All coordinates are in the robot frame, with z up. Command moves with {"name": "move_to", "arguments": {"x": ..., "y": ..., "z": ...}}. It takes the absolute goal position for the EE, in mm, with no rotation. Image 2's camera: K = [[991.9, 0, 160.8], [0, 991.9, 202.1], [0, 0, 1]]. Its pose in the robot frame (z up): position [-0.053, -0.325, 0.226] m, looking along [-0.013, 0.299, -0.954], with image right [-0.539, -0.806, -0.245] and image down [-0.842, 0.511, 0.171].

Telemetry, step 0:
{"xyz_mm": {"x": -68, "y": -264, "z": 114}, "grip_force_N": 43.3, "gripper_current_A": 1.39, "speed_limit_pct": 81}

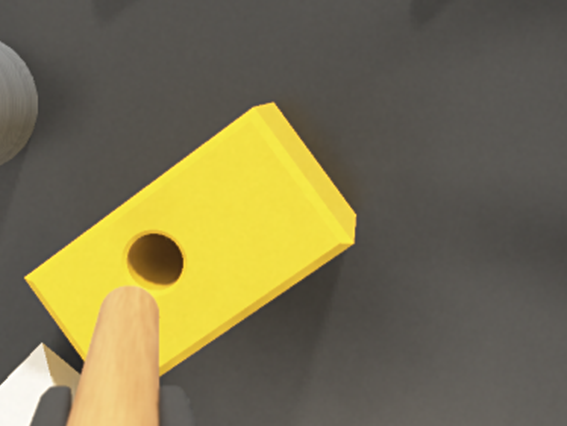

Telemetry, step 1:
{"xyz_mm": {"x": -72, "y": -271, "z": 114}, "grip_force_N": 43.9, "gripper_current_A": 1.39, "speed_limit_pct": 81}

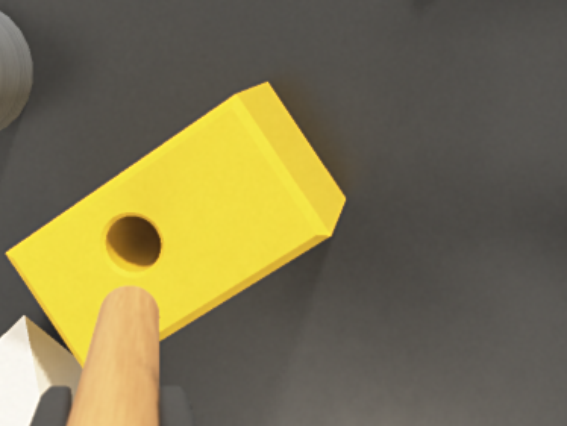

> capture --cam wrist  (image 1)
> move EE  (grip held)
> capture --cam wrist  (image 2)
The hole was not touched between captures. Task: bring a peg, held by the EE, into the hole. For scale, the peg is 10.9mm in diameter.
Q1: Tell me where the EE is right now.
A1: {"x": -72, "y": -271, "z": 114}
